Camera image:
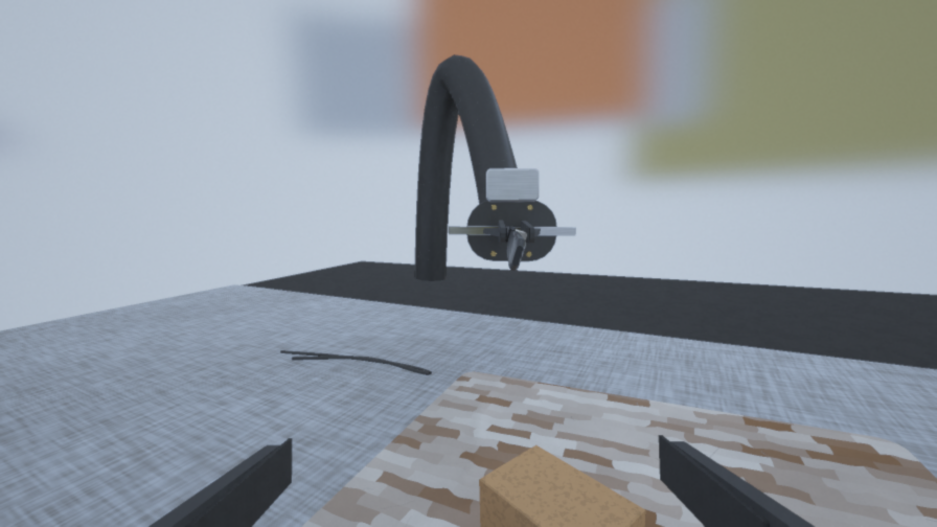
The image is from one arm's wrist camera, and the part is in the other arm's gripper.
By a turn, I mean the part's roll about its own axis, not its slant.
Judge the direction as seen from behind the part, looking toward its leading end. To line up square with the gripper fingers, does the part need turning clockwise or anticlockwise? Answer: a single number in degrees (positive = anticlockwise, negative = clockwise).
-16.1
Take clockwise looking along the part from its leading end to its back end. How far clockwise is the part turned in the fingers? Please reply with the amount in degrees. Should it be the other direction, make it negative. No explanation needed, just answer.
+16.1
